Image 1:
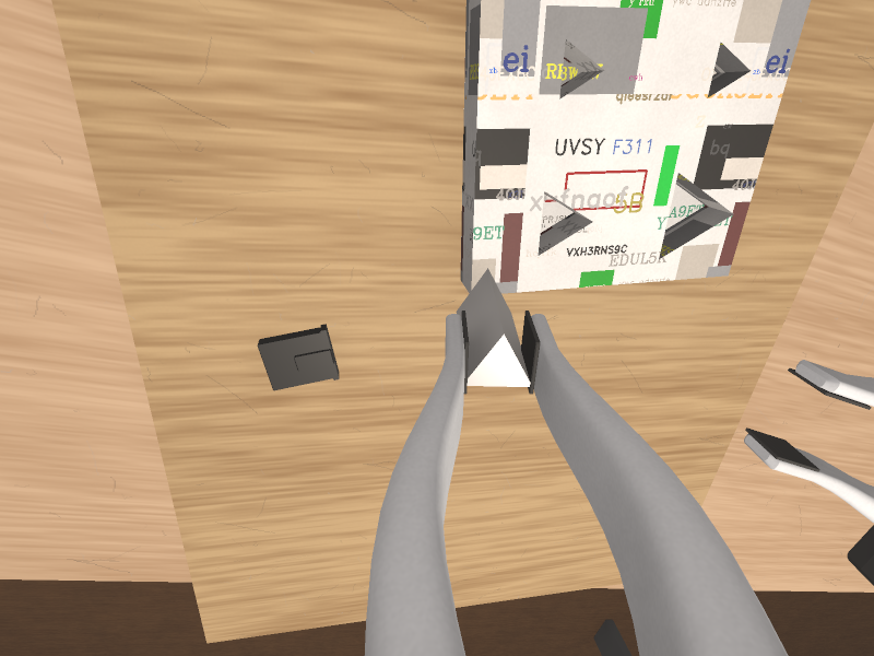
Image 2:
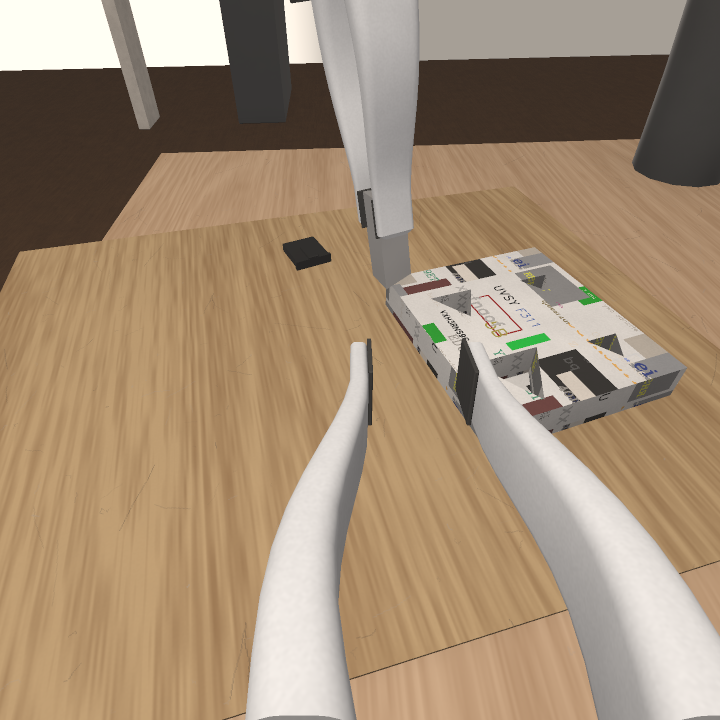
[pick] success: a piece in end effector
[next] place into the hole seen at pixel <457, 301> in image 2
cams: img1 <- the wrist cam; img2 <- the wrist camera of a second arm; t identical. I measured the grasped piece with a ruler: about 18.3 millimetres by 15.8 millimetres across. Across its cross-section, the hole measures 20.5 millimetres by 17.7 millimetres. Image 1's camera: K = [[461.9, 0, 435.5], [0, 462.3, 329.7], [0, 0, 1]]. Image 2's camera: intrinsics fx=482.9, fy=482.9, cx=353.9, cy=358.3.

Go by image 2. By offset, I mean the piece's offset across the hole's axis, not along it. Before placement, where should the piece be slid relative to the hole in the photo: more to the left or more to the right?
It should be slid more to the right.
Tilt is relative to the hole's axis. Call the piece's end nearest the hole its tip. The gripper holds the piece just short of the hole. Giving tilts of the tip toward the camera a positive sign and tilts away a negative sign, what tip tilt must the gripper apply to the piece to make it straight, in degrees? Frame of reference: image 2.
-7.6°
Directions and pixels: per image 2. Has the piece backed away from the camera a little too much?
Yes
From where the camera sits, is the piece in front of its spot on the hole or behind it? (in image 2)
behind
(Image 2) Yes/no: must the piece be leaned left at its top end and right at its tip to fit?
no
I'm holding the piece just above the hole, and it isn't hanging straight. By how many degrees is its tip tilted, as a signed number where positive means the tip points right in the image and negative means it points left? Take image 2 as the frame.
8.8°
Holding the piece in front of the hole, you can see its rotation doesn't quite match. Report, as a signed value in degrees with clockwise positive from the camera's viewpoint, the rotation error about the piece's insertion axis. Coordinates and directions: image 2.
+31.5 degrees
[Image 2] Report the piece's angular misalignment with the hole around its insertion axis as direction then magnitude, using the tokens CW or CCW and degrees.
CW 31.5
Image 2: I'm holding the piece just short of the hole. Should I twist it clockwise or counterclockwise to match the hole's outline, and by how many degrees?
Counterclockwise, 31.5 degrees.
